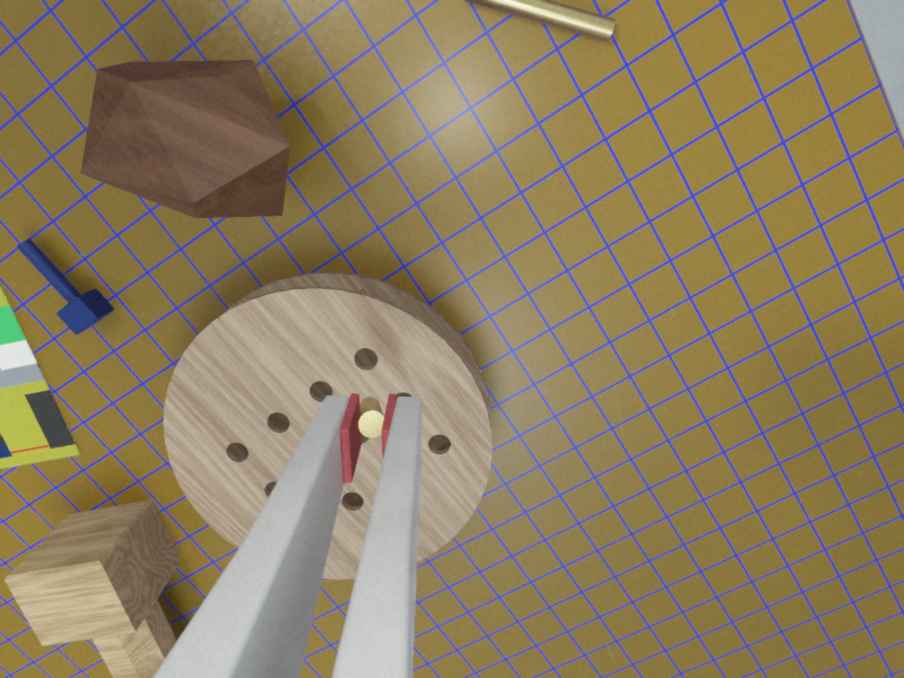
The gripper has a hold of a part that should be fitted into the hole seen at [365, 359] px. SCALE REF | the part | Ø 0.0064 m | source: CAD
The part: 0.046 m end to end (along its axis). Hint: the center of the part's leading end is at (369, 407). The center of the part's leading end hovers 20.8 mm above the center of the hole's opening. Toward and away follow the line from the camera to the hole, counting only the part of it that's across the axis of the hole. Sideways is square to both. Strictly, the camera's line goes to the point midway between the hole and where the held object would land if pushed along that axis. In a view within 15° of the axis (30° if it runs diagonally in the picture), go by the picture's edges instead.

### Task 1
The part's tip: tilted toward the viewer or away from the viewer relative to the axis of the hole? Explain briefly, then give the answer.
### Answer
If it were straight, the part would be seen about 28° from end-on
It's seen about 5° from end-on
Its back end leans 28 - 5 = 23° toward the viewer, so its tip points away from the viewer
=> away
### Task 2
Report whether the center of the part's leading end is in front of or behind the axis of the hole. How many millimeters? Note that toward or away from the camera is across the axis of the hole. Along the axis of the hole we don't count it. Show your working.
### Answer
Tip at (369, 407), hole at (365, 359)
Gap along the axis ≈ 20.8 mm
Pushed straight in, it lands at (379, 379)
Its miss has a component of 14.2 px away from the viewer
Scale that way ≈ 2.7 px/mm
Offset = 14.2 / 2.7 = 5.3 mm
=> 5.3 mm behind
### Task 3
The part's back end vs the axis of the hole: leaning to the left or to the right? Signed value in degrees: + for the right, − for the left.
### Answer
1
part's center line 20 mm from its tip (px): (370, 413)
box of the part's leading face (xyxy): [359, 396, 380, 417]
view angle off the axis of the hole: 24 degrees
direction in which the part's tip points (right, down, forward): [-0.14, 0.02, 0.99]
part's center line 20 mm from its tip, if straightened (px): (358, 439)
